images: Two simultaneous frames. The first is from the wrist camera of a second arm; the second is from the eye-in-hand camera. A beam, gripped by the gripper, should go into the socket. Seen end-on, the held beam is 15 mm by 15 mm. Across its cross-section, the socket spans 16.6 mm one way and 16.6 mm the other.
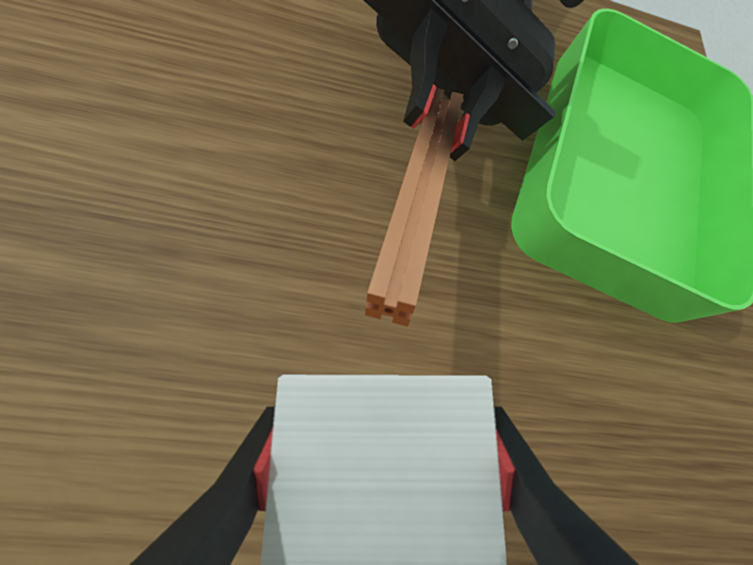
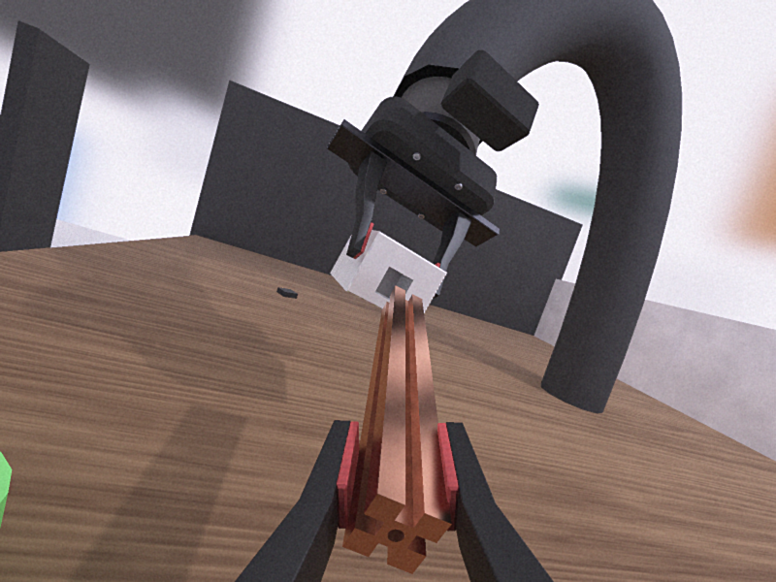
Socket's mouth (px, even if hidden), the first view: (388, 379)
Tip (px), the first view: (388, 310)
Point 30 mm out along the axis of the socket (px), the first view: (389, 279)
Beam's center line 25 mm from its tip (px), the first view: (405, 250)
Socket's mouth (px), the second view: (394, 286)
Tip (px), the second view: (401, 304)
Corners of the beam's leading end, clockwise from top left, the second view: (395, 285), (422, 298), (408, 323), (381, 310)
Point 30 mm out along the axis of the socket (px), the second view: (413, 298)
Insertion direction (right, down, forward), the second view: [-0.31, -0.21, 0.93]
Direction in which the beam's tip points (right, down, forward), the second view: [0.02, -0.32, 0.95]
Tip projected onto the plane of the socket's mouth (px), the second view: (389, 295)
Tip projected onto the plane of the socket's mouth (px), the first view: (388, 380)

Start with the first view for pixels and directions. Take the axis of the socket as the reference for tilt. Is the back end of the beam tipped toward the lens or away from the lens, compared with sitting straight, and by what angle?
Away from the lens, 16°

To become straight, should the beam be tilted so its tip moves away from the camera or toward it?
It should be tilted so its tip moves away from the camera.

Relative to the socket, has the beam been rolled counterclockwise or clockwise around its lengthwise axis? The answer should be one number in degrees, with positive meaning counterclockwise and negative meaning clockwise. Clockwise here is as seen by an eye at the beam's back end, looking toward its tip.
5

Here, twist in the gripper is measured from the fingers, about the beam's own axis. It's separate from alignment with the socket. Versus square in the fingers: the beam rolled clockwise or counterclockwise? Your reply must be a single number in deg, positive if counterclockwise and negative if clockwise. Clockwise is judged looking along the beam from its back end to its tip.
-27

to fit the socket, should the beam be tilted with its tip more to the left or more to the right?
right

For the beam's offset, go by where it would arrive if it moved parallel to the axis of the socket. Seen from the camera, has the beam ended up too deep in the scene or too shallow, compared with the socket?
Too deep

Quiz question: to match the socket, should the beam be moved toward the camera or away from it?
Toward it
